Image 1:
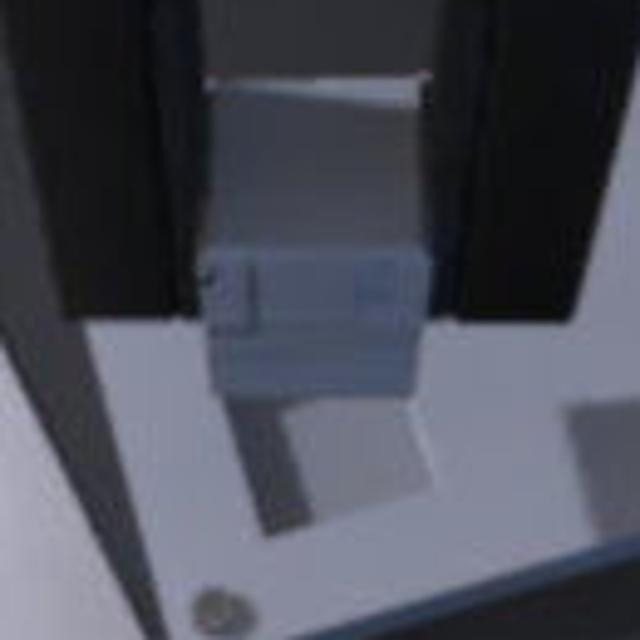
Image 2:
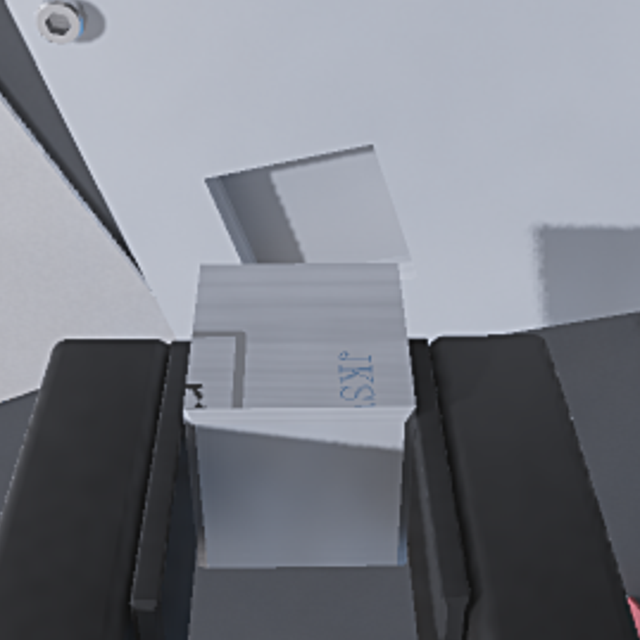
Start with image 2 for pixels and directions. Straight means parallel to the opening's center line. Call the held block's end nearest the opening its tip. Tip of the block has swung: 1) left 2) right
1
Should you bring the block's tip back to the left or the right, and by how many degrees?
The right, 5°
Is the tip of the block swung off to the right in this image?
No.
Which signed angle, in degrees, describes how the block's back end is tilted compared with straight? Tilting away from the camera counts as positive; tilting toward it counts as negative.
-8°
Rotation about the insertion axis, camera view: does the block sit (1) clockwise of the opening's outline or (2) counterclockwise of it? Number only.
1
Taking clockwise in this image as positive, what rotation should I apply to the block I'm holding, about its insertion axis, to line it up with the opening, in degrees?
-17°
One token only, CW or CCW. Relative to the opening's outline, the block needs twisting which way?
CCW
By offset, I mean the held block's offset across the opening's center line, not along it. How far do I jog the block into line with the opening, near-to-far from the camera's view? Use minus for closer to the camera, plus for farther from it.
+3.6 mm
